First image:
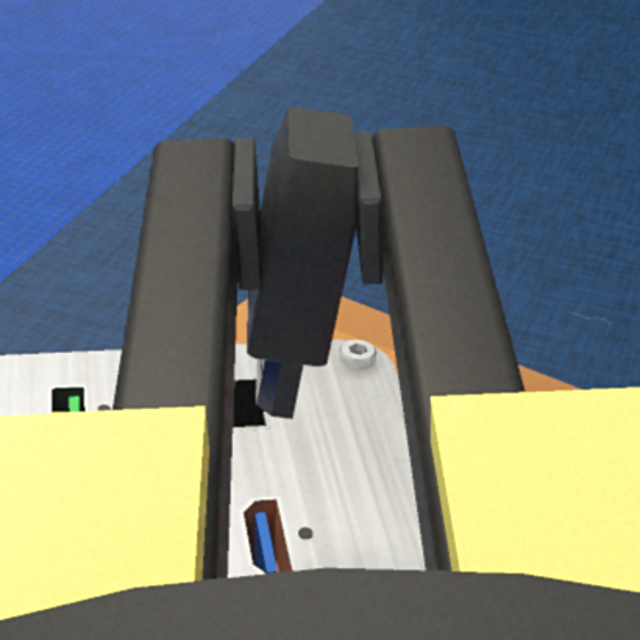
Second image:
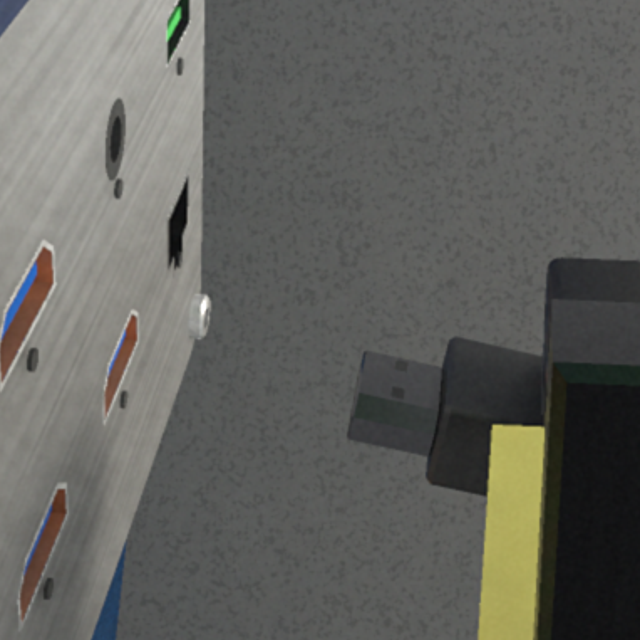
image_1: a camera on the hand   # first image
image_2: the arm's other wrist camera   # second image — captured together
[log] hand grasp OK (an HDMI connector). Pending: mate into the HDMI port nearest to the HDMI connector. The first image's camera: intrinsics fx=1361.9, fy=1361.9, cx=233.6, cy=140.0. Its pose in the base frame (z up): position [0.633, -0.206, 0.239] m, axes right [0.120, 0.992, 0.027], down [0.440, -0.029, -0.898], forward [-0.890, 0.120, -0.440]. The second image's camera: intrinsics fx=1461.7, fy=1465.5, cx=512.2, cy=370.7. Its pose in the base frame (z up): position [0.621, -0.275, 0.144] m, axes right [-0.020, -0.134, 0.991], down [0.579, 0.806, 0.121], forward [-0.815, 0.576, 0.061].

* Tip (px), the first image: (273, 384)
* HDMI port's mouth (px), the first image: (266, 537)
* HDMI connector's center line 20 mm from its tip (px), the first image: (300, 247)
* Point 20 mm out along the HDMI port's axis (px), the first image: (272, 416)
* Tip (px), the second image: (356, 388)
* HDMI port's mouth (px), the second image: (120, 359)
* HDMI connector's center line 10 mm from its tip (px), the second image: (446, 408)
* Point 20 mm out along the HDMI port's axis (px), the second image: (309, 381)
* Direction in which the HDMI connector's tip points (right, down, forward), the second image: [-0.97, -0.22, -0.12]
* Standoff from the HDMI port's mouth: 25.1 mm
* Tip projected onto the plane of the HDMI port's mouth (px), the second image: (120, 360)
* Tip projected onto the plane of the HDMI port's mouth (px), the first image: (266, 537)
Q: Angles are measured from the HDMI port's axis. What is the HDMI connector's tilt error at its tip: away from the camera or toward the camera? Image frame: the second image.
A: The tip is off by 4° toward the camera.
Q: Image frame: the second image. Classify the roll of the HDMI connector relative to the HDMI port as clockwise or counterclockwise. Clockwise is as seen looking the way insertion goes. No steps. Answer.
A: Clockwise
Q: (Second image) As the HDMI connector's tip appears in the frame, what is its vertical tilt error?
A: Tip tilted up
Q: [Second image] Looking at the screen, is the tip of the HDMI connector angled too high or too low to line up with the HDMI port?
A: Too high
